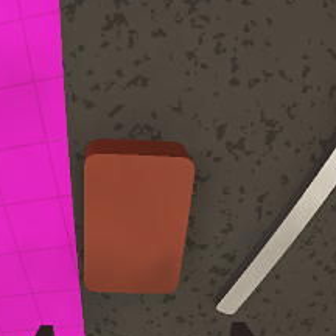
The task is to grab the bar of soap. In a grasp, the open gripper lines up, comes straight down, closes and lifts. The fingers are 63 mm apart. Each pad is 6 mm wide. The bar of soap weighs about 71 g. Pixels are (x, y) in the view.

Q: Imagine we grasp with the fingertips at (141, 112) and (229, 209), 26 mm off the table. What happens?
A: The fingers miss it, and close on air.
